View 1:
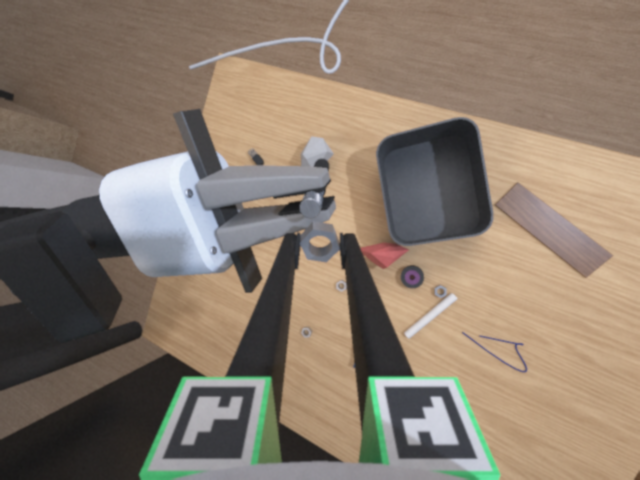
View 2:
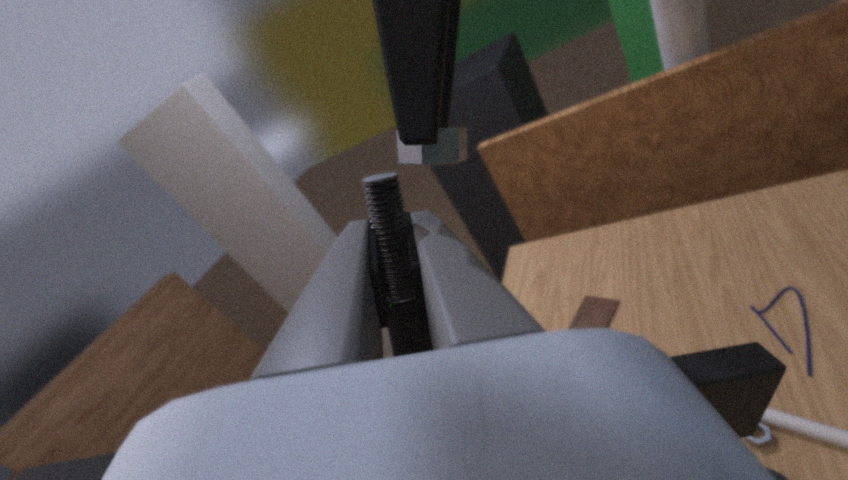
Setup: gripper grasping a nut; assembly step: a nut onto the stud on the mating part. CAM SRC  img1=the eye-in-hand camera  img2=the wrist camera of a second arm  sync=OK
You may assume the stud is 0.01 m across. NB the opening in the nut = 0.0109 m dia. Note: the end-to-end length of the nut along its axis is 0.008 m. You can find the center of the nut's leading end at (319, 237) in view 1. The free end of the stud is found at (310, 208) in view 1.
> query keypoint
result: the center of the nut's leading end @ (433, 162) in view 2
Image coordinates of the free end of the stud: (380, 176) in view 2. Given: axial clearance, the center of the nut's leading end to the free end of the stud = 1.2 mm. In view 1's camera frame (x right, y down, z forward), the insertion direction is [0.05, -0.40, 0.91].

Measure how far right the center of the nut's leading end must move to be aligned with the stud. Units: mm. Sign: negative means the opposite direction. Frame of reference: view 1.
-7
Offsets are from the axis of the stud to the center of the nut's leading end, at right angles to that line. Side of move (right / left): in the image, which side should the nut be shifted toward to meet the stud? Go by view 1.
Left
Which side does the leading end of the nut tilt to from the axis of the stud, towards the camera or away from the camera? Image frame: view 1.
towards
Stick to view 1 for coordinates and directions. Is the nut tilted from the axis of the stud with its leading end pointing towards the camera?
yes
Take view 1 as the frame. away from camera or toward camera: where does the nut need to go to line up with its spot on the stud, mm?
toward camera, 13 mm
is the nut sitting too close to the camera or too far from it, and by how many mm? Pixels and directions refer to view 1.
too far from the camera, 13 mm
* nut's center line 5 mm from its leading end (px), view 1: (319, 242)
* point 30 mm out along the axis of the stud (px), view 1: (303, 233)
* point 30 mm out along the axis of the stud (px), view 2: (356, 51)
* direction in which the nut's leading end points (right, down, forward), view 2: [0.05, 0.96, 0.26]
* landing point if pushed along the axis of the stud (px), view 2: (434, 166)
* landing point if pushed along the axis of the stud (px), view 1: (320, 236)
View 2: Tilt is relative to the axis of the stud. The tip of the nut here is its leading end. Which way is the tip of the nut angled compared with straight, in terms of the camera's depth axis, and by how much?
Toward the camera, 2°
